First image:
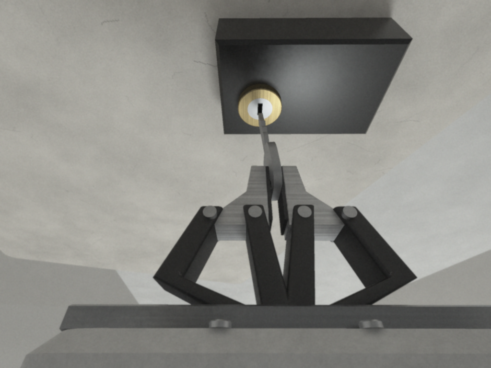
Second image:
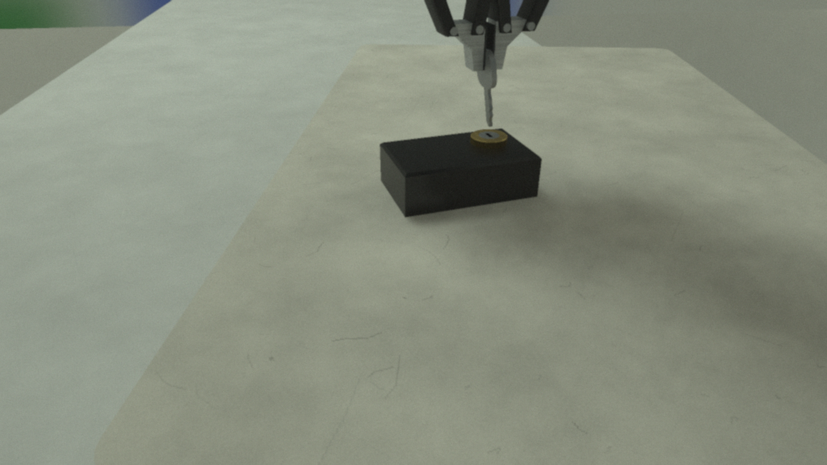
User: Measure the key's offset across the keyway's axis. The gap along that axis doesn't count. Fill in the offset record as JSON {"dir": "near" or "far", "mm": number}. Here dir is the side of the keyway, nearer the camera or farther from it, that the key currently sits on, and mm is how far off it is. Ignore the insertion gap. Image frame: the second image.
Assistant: {"dir": "near", "mm": 1.0}
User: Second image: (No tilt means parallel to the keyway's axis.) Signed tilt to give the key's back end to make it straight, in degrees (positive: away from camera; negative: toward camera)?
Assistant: -2°
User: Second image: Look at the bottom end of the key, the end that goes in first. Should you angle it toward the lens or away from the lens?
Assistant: away
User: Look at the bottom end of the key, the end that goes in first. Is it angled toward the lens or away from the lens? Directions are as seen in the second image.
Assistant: toward
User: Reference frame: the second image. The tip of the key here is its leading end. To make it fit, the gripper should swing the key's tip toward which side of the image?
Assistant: Left
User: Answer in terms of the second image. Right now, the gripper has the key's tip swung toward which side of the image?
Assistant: Right
